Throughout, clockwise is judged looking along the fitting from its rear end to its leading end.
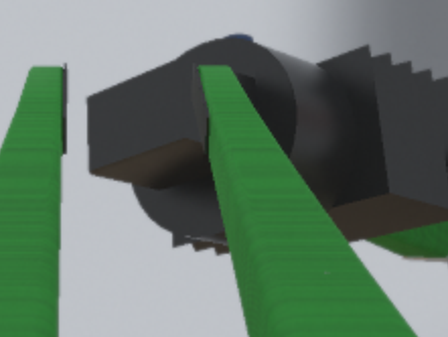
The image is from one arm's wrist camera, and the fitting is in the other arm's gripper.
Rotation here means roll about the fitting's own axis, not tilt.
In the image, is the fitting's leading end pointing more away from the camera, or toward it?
Toward
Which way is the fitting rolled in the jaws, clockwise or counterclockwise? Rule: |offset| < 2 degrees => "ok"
Clockwise
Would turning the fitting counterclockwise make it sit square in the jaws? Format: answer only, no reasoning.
Yes
